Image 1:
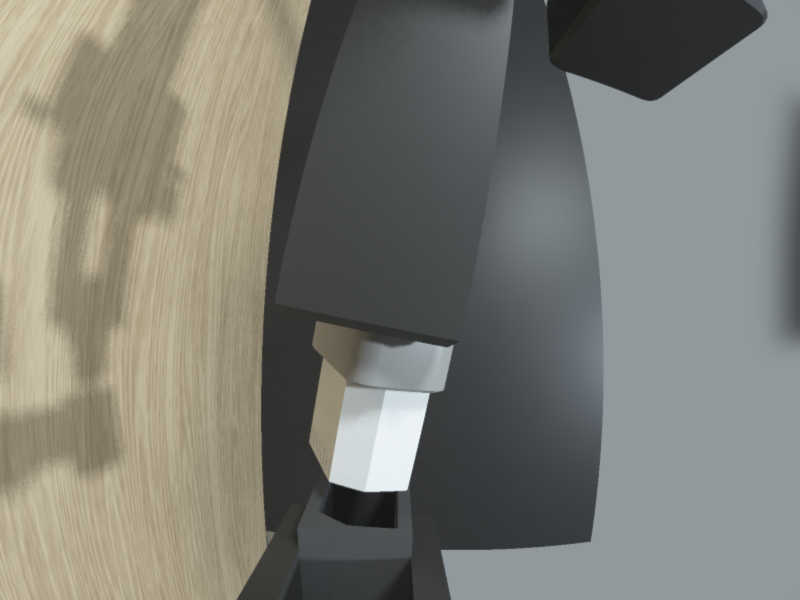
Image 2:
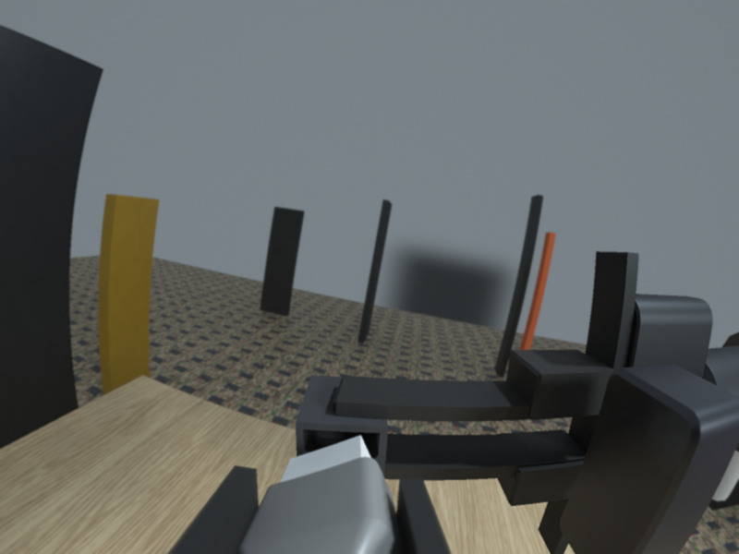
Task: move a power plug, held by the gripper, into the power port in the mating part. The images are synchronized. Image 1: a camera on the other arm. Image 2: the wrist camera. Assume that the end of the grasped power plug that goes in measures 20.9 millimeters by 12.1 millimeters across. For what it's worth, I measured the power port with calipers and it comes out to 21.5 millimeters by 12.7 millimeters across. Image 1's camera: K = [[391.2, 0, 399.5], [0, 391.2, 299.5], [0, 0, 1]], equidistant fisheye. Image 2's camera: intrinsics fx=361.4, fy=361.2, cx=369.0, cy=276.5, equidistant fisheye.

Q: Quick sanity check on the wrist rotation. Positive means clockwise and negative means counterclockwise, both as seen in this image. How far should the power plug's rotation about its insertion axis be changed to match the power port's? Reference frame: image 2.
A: 24°
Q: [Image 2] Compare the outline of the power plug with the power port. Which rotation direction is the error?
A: Counterclockwise
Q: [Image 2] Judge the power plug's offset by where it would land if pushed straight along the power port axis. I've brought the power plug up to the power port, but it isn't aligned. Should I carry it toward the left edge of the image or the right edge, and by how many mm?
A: The right edge, 1.7 mm
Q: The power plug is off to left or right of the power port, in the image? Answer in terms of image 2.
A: Left
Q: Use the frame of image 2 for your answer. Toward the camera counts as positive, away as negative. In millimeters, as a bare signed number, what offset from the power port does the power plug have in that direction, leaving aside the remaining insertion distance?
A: -2.2
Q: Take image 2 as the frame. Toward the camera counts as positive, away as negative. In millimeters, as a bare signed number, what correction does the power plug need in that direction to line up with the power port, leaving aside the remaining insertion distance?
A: 2.2
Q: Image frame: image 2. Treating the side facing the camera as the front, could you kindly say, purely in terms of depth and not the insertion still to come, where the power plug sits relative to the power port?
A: Behind it
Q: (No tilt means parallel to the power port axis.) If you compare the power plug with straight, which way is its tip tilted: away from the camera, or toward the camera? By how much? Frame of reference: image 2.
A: Away from the camera, 8 degrees
